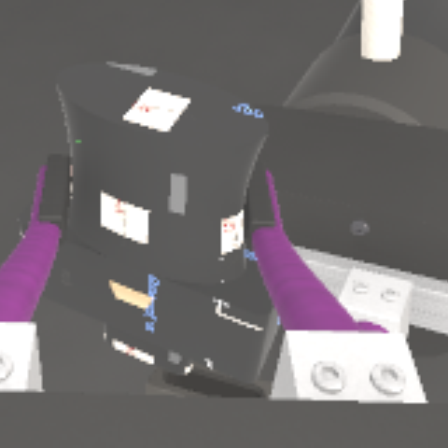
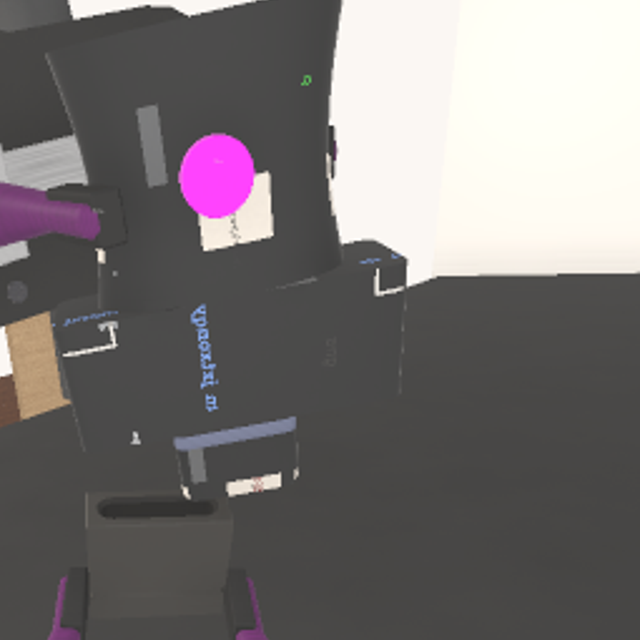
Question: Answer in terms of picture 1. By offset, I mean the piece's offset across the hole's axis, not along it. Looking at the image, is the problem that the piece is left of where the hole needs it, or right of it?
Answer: It's left of it.
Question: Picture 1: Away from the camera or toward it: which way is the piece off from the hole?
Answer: away
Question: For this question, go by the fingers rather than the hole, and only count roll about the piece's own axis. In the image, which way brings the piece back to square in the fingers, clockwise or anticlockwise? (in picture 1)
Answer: anticlockwise
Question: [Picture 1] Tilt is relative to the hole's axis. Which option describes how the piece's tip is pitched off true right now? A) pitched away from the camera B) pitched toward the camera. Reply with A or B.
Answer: A
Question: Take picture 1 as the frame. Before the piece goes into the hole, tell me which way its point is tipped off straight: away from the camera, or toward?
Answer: Away
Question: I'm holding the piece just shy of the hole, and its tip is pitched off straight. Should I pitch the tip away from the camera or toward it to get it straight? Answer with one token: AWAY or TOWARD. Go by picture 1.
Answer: TOWARD
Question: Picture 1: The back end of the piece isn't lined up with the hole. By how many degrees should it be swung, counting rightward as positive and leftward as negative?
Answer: -6°
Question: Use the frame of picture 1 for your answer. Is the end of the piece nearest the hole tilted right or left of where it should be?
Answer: left
